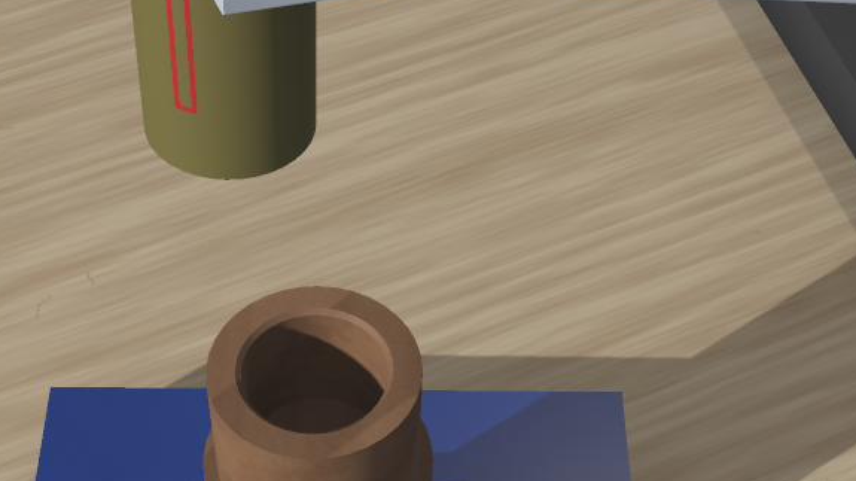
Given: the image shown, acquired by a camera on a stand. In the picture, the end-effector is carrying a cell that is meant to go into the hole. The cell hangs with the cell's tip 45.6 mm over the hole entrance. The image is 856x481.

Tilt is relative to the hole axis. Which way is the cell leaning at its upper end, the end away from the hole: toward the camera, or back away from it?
Back away from it

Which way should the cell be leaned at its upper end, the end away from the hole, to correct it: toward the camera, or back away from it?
Toward the camera

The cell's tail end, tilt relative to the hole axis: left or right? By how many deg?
2° right

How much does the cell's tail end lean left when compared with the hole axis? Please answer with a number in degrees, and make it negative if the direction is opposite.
-2

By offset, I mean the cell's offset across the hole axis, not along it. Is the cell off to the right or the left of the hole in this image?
The left

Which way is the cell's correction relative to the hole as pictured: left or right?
Right

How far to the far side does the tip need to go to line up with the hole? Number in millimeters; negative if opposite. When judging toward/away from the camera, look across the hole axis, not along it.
1.0
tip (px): (230, 125)
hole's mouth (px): (314, 369)
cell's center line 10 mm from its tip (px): (226, 49)
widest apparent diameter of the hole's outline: 147 px
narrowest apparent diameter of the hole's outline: 117 px
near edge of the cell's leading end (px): (233, 182)
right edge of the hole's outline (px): (387, 364)
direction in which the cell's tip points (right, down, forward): [-0.05, 0.66, 0.75]
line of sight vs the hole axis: 37°
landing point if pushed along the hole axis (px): (254, 379)
